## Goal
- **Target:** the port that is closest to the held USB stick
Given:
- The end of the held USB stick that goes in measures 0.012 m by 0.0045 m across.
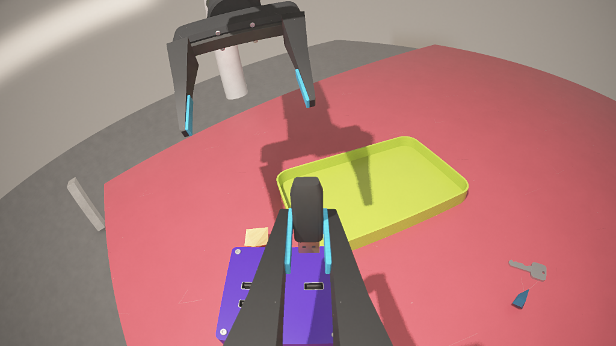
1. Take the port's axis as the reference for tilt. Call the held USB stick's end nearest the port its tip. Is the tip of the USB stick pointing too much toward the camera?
Yes
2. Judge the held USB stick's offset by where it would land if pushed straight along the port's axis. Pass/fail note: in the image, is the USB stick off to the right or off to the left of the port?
Off to the left
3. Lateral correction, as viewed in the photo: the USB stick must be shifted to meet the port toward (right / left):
Right
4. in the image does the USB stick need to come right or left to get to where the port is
right
